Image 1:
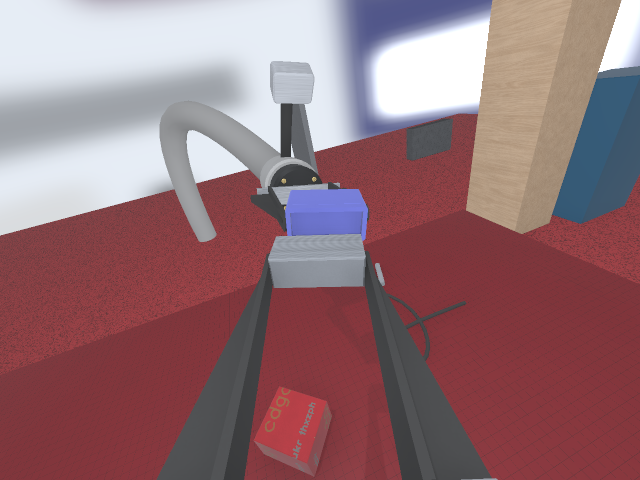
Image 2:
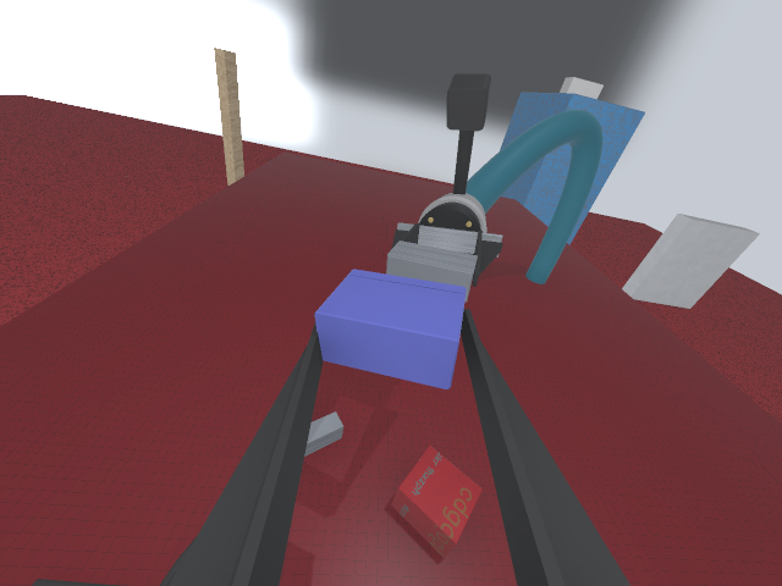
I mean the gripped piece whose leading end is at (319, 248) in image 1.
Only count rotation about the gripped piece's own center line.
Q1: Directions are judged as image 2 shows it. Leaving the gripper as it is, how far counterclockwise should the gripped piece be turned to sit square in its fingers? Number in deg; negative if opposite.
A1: 2.3
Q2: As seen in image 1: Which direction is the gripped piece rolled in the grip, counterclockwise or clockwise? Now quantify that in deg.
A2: 2.3° counterclockwise
